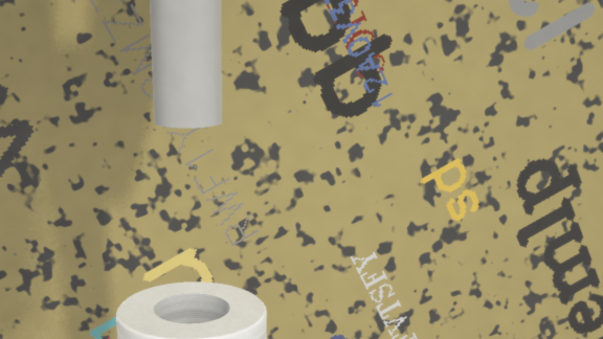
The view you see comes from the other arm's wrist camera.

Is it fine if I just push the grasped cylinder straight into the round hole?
Yes. It's lined up and straight, so slide it straight in.
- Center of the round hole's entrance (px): [191, 307]
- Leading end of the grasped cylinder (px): [188, 122]
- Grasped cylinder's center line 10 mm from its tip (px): [186, 45]
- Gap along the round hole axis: 27 mm
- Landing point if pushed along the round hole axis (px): [191, 307]
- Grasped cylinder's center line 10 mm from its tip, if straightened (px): [186, 45]
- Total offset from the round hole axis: 0 mm
